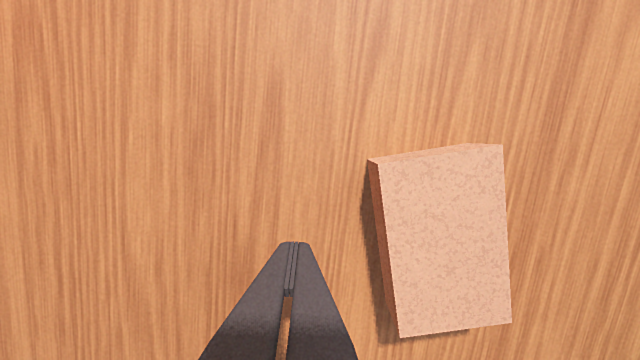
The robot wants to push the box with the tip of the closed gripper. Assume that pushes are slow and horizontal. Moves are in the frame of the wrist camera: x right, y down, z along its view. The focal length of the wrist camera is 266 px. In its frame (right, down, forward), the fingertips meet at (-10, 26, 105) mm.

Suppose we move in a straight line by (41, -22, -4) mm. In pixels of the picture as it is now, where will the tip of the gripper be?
(401, 191)

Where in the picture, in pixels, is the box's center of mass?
(435, 235)

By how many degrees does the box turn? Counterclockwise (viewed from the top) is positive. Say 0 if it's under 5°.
-23

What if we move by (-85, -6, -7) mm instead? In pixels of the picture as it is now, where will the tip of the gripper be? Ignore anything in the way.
(63, 235)

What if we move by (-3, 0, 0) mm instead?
(286, 245)
